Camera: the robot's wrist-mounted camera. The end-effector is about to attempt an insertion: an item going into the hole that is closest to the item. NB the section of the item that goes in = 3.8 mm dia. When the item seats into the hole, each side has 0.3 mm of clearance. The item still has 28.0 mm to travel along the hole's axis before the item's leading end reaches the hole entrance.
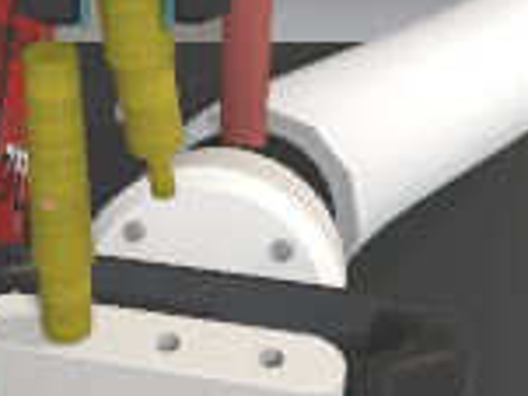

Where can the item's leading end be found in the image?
[164, 193]

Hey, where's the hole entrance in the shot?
[167, 342]

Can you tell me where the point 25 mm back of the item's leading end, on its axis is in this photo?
[139, 43]

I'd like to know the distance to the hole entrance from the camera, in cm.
15.4 cm

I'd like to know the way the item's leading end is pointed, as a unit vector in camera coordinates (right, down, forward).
[0.13, 0.88, 0.45]

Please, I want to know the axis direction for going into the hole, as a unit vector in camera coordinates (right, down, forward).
[0.00, 0.89, 0.46]

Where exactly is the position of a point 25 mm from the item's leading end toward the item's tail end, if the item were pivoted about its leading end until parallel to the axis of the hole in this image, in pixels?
[164, 42]

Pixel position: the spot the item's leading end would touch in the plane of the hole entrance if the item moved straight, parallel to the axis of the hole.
[164, 334]

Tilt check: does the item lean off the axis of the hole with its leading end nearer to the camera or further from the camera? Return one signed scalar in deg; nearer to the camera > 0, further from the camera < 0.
0.3

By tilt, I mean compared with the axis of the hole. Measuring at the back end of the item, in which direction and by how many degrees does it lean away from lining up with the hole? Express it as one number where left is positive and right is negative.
+7.8°

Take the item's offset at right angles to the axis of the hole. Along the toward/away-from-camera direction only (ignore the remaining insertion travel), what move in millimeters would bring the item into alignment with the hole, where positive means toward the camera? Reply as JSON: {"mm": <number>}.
{"mm": 2}

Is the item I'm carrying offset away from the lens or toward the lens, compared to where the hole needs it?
It's offset away from the lens.
